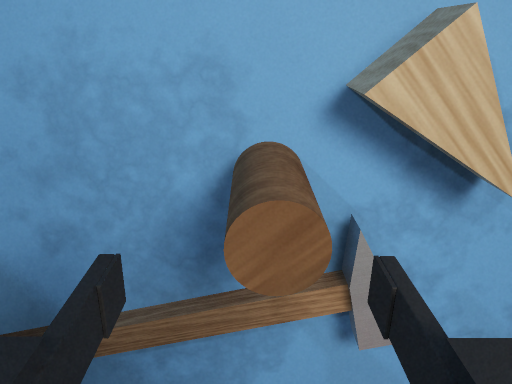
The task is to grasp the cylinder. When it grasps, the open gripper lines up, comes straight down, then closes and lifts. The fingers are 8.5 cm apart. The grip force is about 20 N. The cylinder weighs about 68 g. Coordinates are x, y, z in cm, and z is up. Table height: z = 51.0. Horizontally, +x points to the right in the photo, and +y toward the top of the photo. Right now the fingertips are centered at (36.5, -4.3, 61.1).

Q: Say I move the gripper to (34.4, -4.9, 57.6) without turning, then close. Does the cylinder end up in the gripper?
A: No

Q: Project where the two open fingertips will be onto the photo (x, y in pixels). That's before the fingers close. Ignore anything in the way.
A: (100, 244) and (298, 245)
